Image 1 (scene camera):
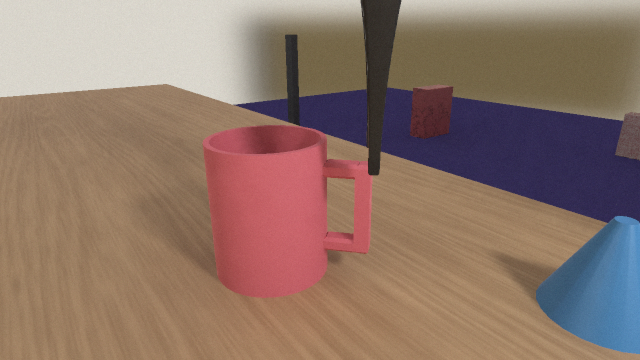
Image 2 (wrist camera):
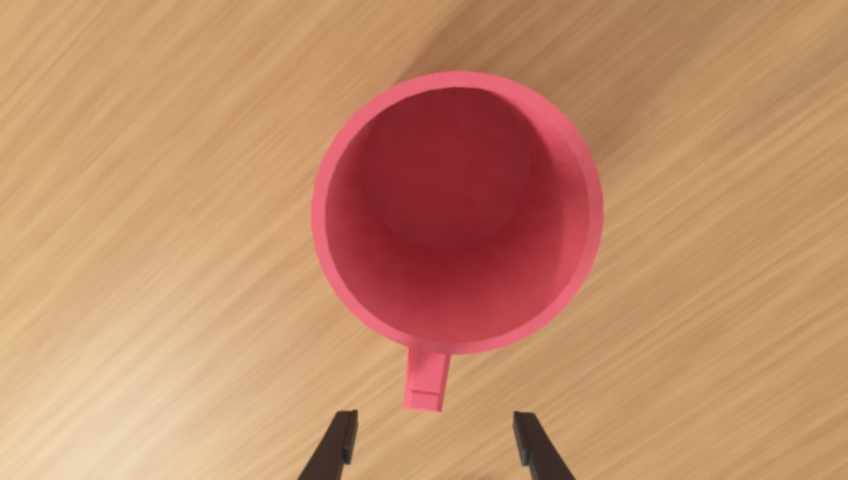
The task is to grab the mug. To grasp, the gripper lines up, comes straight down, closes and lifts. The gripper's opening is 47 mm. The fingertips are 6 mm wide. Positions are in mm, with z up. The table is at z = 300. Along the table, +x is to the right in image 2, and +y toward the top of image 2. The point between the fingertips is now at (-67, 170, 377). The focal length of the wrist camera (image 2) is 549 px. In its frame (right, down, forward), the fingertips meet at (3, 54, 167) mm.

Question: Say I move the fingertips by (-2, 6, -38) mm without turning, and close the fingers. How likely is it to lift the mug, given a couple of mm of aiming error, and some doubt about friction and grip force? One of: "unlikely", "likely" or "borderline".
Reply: likely

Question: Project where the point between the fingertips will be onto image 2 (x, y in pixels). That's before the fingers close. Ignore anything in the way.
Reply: (427, 341)

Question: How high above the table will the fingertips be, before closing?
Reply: 39 mm

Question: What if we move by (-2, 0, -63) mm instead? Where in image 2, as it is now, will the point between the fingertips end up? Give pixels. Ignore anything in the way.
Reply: (428, 326)

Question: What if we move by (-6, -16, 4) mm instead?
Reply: (415, 470)
